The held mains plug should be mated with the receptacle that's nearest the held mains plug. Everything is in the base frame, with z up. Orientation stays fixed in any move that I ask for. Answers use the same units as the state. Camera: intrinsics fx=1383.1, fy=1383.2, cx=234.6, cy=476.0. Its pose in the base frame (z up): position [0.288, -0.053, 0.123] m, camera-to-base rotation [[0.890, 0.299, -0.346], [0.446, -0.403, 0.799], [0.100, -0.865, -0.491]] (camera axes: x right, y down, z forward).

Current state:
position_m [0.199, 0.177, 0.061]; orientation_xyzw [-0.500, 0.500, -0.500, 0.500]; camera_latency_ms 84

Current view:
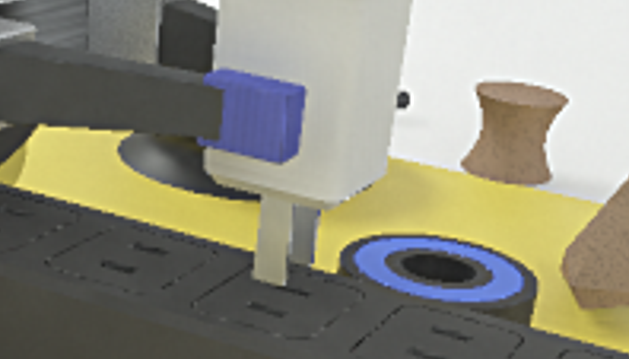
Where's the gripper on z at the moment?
0.061
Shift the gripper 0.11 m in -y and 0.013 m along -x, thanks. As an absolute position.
[0.186, 0.067, 0.061]
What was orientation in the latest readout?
[-0.500, 0.500, -0.500, 0.500]
